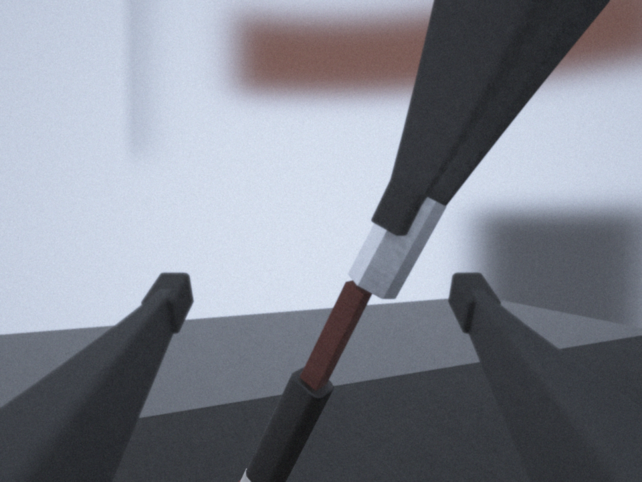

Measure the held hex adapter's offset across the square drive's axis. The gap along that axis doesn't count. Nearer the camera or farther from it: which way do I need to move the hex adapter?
Farther from it.
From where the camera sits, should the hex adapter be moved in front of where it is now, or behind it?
behind
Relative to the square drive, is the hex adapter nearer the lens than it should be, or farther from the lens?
Nearer
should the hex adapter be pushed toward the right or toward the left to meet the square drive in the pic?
toward the left
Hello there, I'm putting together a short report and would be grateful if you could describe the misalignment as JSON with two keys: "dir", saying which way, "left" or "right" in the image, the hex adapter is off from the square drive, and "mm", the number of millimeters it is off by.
{"dir": "right", "mm": 4.1}
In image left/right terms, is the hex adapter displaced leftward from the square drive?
No
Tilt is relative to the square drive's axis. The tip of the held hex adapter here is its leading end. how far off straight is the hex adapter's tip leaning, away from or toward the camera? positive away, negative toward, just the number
-4°
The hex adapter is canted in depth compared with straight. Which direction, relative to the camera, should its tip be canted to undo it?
Away from the camera
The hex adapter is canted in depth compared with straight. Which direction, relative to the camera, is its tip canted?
Toward the camera
